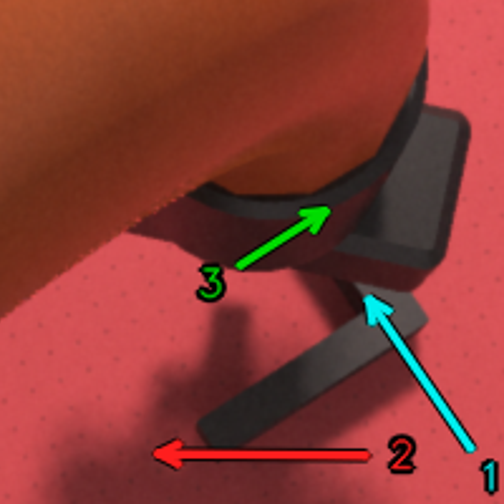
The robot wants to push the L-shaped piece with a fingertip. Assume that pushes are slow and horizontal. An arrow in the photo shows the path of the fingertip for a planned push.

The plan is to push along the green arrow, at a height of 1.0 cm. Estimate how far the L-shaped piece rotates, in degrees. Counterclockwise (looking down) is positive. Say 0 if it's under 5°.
-20
